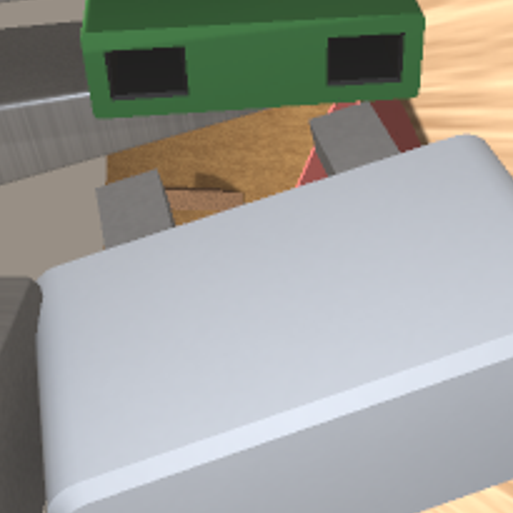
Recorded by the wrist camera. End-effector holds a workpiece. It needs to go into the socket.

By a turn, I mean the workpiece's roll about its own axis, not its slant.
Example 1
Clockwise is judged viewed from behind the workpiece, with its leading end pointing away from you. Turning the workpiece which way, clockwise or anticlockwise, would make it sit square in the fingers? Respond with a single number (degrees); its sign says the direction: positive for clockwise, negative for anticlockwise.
11
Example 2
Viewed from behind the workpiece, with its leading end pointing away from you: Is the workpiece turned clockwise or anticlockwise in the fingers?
Anticlockwise
